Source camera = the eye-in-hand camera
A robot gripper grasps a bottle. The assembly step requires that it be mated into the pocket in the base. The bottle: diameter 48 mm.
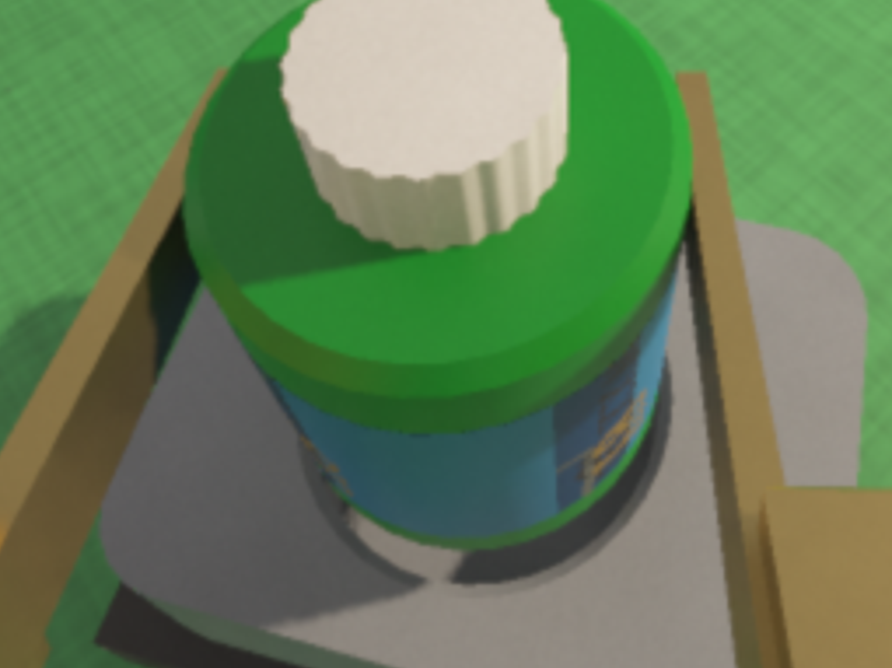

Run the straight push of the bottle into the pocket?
Yes. It's lined up and straight, so slide it straight in.
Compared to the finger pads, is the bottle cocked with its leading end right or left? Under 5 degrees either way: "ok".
ok
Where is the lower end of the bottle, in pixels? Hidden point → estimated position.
(480, 358)
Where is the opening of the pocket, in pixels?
(485, 387)
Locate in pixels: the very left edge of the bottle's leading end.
(315, 394)
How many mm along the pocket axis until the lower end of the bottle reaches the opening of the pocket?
11.0 mm
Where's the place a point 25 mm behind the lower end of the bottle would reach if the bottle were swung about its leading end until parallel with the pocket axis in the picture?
(465, 273)
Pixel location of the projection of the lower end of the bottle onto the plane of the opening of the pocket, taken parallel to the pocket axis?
(485, 388)
